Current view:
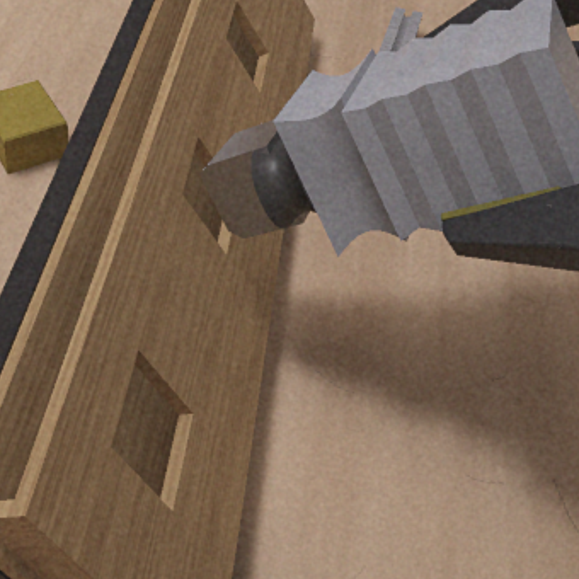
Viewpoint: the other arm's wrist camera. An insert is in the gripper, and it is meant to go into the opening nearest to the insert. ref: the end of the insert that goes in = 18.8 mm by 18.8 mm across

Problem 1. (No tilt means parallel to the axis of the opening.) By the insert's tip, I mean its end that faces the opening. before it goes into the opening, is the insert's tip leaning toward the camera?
no
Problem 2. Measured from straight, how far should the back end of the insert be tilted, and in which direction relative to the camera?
1.8°, away from the camera
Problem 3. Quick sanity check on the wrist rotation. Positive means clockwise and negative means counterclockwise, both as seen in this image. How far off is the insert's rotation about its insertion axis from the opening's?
18.6°
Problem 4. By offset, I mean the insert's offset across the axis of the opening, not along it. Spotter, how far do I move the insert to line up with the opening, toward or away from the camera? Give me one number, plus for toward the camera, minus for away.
-10 mm
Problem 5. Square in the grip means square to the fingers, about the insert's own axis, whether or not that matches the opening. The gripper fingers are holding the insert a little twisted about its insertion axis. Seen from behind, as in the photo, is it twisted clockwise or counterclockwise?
Clockwise
